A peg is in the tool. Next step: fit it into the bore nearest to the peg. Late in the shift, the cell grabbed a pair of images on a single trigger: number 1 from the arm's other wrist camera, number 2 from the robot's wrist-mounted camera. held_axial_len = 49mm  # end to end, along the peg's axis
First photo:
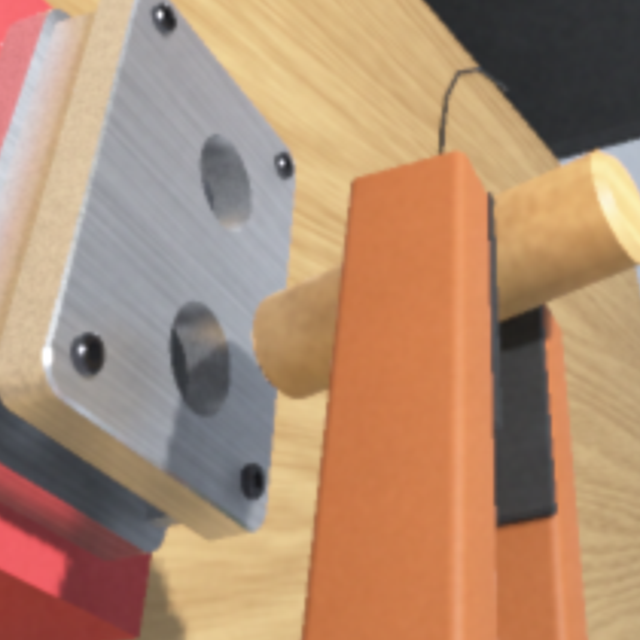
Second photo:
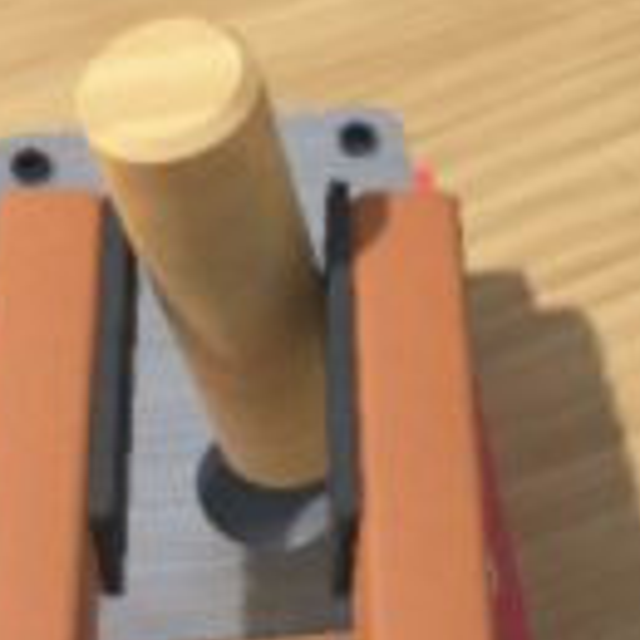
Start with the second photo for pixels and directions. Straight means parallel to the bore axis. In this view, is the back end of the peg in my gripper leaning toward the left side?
Yes
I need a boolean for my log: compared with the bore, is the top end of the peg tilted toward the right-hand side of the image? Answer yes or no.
no
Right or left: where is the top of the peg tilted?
left
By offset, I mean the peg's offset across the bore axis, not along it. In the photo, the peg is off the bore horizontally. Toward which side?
The right side
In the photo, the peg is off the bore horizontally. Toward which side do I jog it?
The left side
